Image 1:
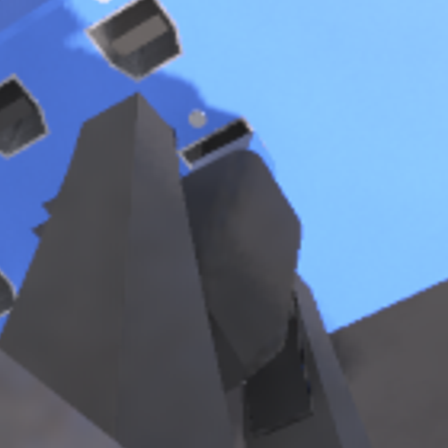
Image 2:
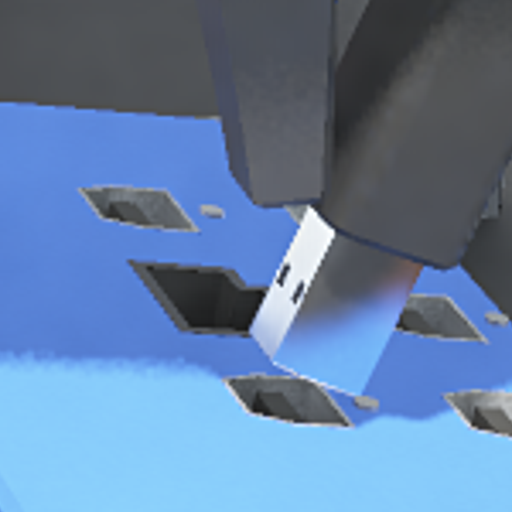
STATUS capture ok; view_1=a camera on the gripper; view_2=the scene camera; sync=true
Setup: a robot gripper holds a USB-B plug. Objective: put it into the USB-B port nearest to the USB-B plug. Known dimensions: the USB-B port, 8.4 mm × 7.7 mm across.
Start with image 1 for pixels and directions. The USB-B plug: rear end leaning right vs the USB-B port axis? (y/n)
no
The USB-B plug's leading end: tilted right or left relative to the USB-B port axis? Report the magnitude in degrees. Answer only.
right, 7.4°
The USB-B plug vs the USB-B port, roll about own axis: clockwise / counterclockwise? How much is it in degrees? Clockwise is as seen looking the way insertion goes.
clockwise, 1.1°
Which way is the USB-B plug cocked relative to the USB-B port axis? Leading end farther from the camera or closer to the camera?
farther
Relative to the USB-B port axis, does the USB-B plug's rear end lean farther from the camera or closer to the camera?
closer
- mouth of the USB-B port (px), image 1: (229, 160)
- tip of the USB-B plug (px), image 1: (241, 172)
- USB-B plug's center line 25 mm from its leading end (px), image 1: (204, 274)
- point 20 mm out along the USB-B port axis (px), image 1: (227, 267)
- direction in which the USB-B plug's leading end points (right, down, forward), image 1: [0.21, -0.25, 0.95]
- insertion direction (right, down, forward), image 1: [0.08, -0.43, 0.90]
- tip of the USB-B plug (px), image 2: (300, 362)
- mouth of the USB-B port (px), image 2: (284, 400)
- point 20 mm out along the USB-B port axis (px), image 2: (342, 158)
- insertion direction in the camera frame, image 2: [-0.17, 0.92, 0.36]
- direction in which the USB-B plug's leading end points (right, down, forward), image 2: [-0.39, 0.88, 0.29]
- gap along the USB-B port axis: 4 mm
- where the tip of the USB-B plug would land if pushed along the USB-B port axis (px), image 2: (289, 408)
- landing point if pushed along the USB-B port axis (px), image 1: (241, 155)
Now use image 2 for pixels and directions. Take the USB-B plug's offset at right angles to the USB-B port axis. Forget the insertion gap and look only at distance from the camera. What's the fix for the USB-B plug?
Move it away from the camera.
